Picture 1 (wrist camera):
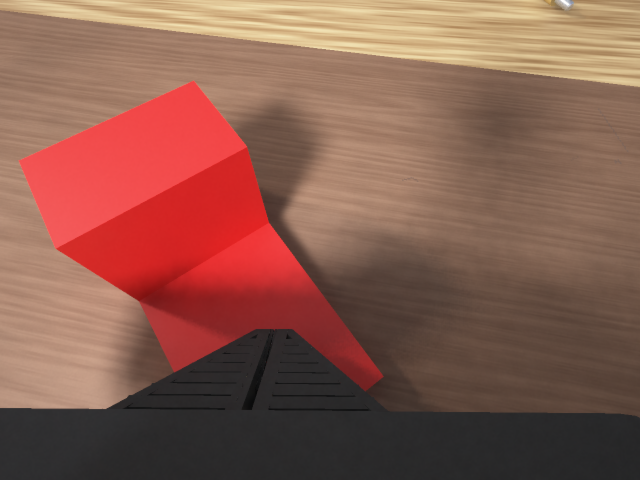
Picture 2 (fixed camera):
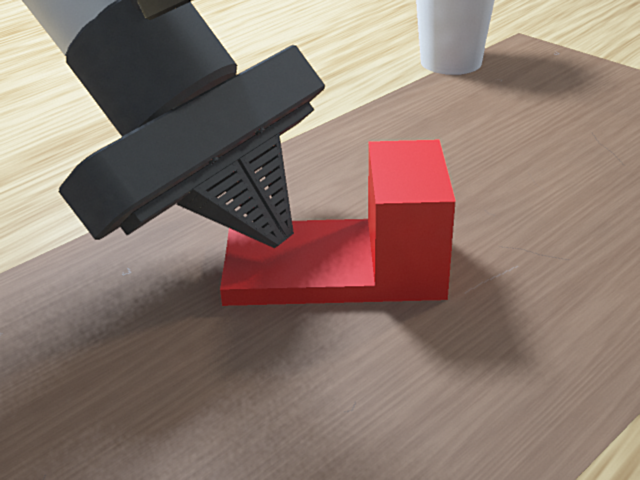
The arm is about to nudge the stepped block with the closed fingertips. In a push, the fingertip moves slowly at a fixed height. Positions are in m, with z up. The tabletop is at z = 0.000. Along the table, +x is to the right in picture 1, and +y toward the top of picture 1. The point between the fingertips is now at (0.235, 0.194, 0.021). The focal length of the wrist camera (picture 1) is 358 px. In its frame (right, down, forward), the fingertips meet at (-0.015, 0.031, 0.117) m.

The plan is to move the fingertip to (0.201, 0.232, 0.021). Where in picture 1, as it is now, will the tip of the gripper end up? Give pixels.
(188, 231)

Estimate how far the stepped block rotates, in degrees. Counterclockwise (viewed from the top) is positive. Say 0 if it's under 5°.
0

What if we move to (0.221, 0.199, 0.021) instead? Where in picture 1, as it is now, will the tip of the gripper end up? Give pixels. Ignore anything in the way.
(231, 318)

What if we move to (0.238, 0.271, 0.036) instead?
(288, 123)
